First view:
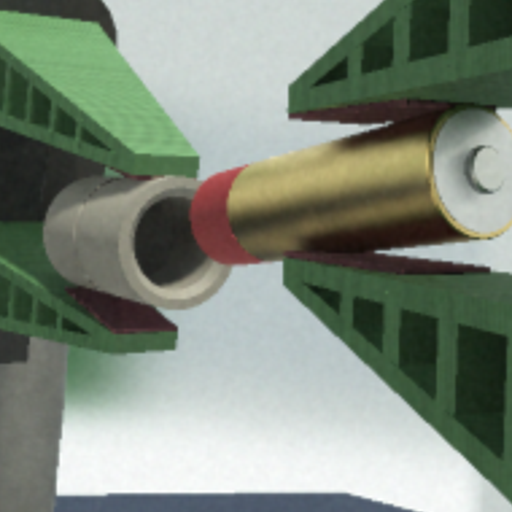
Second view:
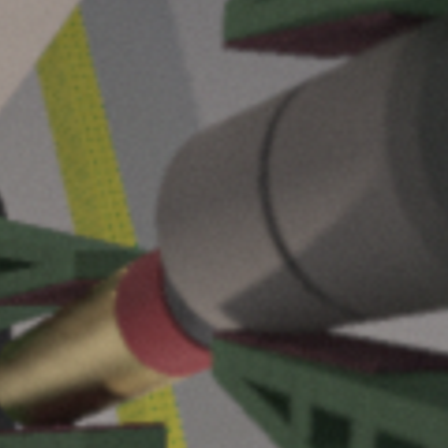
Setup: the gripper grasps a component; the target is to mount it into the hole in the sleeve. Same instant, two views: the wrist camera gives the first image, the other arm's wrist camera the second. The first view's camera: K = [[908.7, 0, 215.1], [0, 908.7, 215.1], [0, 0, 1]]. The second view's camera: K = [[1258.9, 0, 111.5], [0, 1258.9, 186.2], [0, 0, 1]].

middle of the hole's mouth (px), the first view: [180, 243]
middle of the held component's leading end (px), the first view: [231, 218]
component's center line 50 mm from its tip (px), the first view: [480, 170]
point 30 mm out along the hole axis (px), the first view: [287, 258]
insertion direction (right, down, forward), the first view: [-0.50, -0.04, 0.86]
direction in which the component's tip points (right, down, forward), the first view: [-0.50, 0.10, 0.86]
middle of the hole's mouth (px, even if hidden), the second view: [254, 227]
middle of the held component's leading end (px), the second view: [220, 288]
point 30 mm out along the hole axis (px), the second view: [119, 269]
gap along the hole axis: 11.4 mm
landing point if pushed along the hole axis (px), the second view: [279, 274]
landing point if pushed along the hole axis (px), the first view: [194, 215]

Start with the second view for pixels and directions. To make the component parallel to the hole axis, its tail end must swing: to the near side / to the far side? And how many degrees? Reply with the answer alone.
far side, 2°

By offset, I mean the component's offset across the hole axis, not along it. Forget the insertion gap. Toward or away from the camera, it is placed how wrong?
Too far away from the camera

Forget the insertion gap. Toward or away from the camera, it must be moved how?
Toward the camera

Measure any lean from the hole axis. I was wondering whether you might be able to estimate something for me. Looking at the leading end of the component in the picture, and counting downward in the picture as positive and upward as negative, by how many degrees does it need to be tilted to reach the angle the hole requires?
+8°

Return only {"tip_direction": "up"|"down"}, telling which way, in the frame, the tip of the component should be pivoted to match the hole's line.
{"tip_direction": "down"}

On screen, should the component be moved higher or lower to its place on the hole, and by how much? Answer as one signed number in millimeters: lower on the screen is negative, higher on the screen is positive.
+4.9 mm

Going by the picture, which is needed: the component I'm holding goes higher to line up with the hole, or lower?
higher
